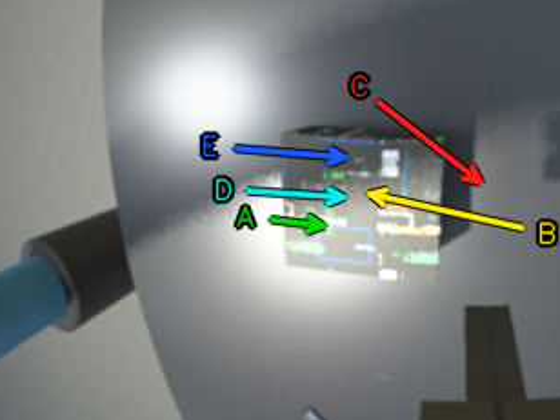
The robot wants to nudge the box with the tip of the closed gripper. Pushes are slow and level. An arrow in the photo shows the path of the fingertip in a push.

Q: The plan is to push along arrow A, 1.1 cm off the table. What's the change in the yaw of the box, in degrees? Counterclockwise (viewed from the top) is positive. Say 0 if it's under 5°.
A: 14
